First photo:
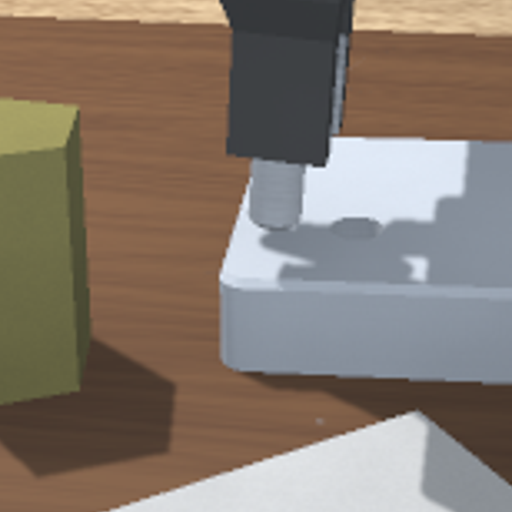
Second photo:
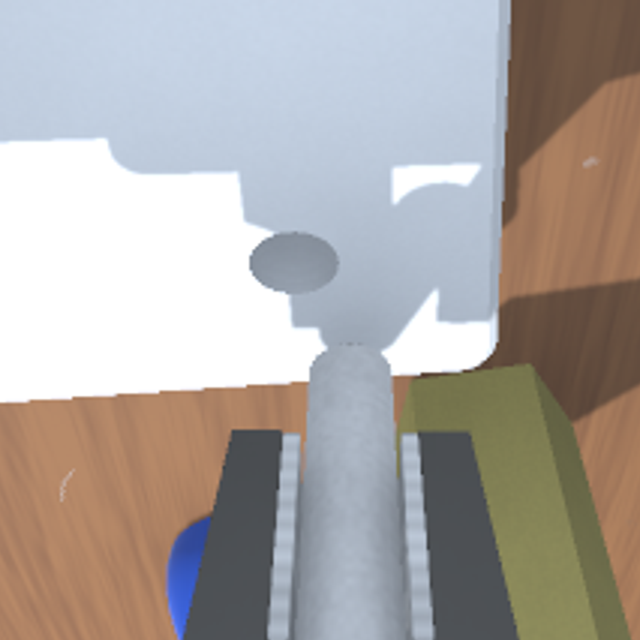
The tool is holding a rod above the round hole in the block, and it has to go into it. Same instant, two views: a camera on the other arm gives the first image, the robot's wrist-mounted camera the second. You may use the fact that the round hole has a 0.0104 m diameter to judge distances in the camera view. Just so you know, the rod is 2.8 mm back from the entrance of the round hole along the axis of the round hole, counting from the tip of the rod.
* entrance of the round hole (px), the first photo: (356, 228)
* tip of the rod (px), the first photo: (274, 223)
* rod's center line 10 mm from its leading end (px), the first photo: (278, 172)
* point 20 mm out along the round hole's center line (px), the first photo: (357, 128)
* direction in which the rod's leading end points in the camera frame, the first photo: [-0.07, 0.95, 0.30]
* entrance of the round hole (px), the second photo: (293, 264)
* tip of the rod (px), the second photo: (350, 363)
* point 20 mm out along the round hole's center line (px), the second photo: (289, 423)
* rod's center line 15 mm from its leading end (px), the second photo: (350, 477)
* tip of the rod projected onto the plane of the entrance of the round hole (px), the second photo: (349, 343)
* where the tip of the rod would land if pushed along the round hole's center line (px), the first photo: (274, 237)
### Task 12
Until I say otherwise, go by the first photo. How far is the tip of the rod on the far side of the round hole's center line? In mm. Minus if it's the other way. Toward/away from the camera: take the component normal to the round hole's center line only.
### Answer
-4
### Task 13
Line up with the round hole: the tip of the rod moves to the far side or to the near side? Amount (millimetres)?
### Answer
far side, 4 mm
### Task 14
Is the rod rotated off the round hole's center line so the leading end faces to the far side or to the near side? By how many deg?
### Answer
near side, 1.2°
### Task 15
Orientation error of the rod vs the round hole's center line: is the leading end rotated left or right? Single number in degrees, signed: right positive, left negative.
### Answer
-4.6
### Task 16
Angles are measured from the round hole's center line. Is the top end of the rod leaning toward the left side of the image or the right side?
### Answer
Right side
